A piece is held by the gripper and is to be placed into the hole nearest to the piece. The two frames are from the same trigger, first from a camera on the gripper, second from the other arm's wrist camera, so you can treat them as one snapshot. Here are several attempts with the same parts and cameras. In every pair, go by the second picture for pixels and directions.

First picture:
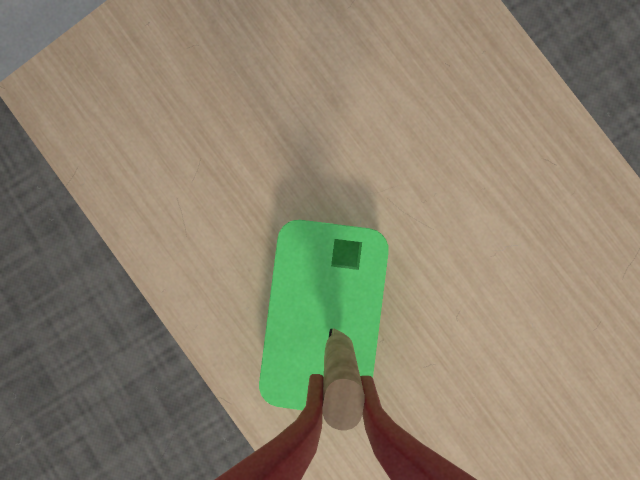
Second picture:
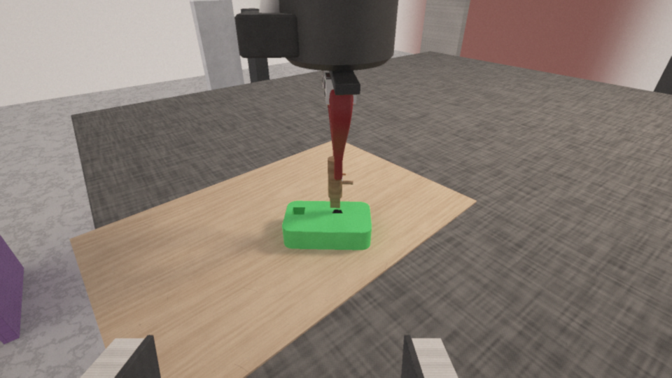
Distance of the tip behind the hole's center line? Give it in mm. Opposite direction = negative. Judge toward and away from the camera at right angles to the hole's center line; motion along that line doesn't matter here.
0.4
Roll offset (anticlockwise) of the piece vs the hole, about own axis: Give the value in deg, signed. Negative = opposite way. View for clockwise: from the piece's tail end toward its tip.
-2.2
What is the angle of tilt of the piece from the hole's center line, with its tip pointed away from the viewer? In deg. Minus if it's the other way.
0.0
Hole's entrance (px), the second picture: [337, 211]
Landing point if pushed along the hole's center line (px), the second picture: [335, 211]
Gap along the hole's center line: 5.4 mm

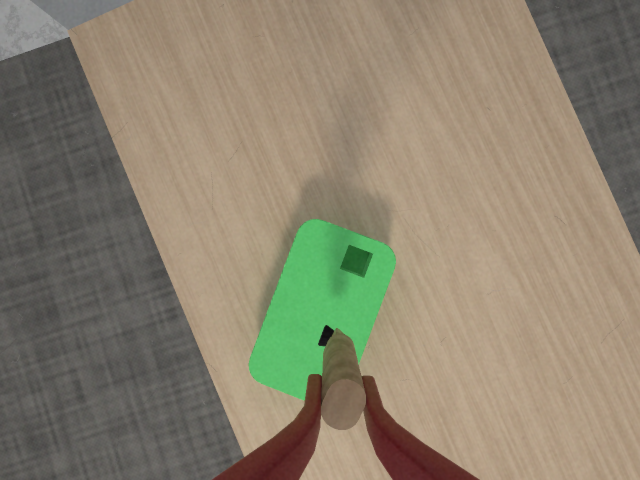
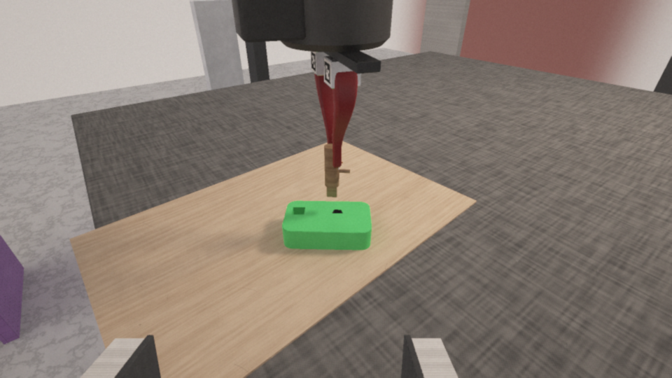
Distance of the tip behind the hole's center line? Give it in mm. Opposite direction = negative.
2.4
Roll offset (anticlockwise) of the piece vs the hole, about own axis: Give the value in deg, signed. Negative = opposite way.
-4.2
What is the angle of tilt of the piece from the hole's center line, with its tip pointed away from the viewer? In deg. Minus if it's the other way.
0.0
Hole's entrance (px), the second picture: [337, 211]
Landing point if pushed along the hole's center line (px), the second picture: [332, 209]
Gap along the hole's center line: 15.6 mm

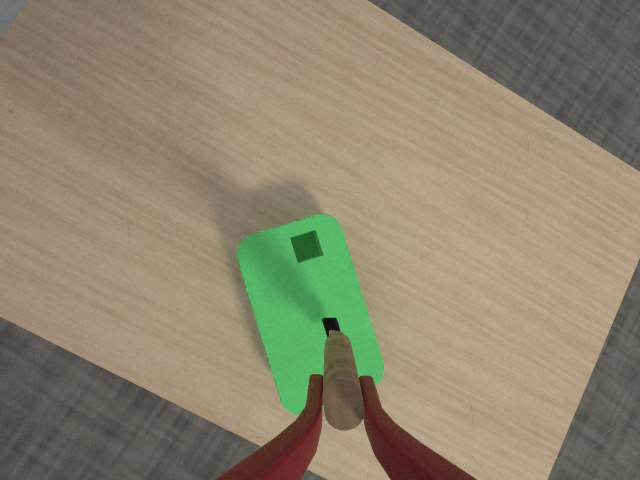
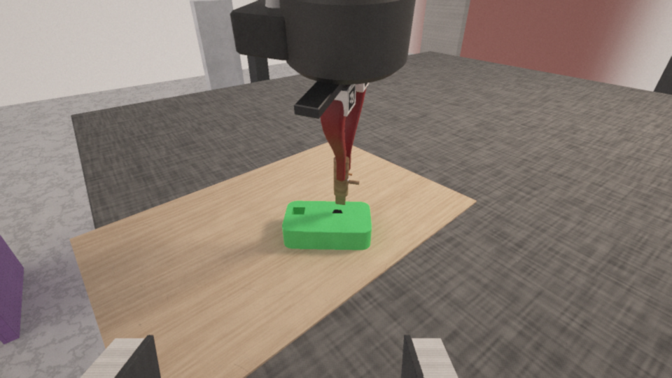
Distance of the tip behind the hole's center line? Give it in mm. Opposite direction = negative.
-0.3
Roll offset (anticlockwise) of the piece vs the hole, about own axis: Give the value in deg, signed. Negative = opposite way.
-9.3
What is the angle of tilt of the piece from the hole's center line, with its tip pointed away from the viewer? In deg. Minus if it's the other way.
9.2
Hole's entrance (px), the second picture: [337, 211]
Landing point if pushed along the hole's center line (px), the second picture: [340, 211]
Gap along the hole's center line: 9.9 mm

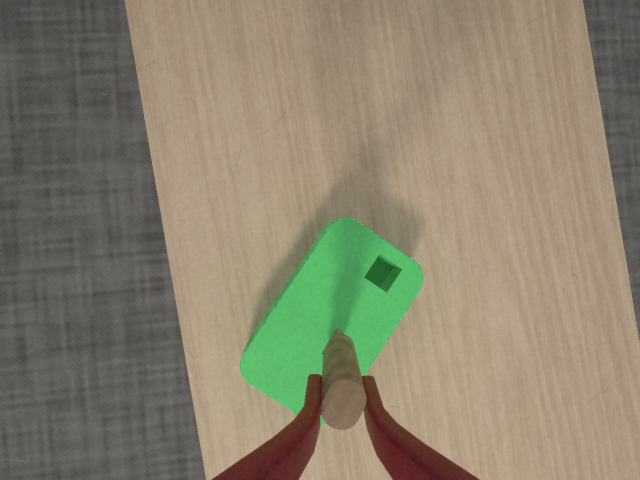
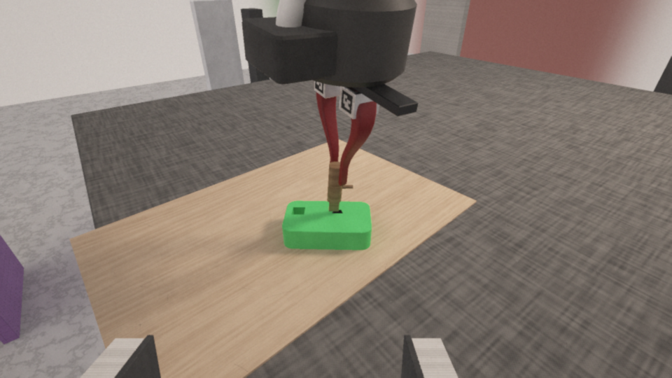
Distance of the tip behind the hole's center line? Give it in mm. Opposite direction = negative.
-1.3
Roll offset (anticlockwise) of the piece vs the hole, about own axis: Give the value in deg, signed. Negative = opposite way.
7.6
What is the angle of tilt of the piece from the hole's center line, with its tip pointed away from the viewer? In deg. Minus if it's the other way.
5.6
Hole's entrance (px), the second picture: [337, 211]
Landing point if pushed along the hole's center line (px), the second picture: [333, 212]
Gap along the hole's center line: 3.3 mm

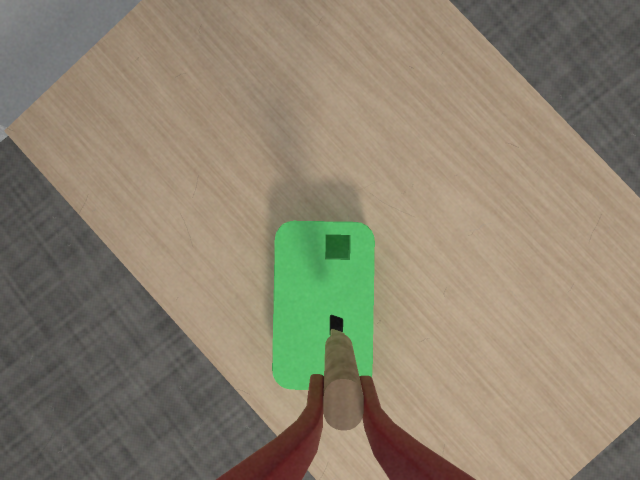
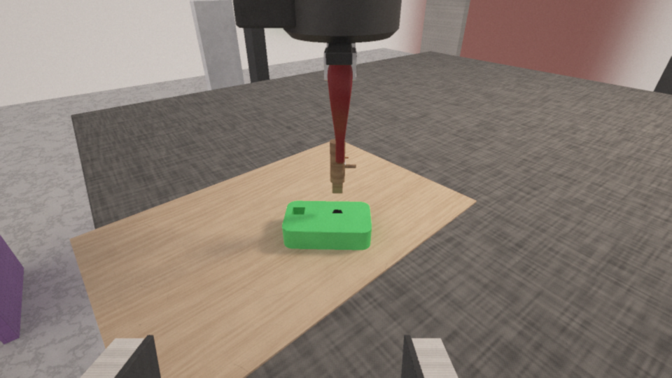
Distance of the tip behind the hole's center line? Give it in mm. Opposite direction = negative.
0.0
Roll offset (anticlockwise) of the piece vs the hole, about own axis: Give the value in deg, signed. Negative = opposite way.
0.0
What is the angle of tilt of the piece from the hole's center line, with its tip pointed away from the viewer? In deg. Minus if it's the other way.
0.0
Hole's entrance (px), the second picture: [337, 211]
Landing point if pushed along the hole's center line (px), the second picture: [337, 211]
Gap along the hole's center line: 21.0 mm
